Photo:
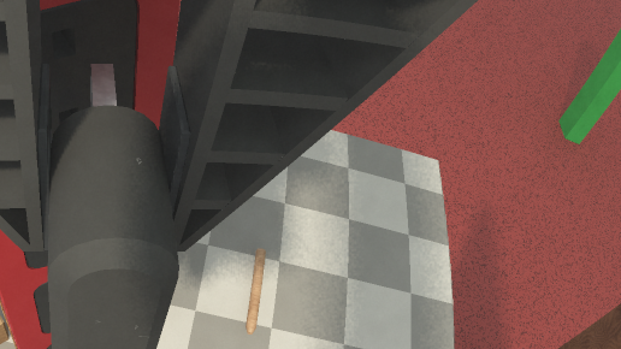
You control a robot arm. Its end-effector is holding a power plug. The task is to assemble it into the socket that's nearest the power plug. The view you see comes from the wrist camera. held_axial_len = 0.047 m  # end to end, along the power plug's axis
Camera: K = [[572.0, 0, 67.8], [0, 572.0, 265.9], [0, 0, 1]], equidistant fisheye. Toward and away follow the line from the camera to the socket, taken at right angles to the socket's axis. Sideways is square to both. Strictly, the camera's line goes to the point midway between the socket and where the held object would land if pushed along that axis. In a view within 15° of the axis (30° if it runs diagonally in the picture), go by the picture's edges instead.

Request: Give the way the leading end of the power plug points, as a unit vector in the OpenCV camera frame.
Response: [0.00, -0.84, 0.55]
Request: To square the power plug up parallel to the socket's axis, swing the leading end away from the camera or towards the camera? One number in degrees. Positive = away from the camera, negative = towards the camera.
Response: -11
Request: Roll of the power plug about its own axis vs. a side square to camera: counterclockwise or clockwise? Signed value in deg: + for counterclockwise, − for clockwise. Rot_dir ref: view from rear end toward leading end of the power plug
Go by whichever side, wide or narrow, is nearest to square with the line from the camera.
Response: -5
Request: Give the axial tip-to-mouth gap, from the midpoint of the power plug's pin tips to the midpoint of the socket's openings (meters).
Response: 0.0115
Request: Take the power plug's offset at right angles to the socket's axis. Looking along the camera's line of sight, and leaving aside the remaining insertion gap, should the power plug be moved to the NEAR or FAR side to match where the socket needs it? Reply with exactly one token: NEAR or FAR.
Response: NEAR
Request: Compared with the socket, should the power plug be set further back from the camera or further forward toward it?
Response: Further forward
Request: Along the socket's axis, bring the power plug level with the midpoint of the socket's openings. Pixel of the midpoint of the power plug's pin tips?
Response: [77, 84]
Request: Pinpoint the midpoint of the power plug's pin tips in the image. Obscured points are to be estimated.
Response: [98, 119]
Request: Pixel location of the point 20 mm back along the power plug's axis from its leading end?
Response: [102, 195]
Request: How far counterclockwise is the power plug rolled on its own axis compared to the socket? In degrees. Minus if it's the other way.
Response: -3
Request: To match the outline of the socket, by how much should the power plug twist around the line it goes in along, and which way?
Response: Anticlockwise, 3°.
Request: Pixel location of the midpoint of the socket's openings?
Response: [66, 84]
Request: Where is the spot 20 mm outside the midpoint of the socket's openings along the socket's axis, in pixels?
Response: [105, 149]
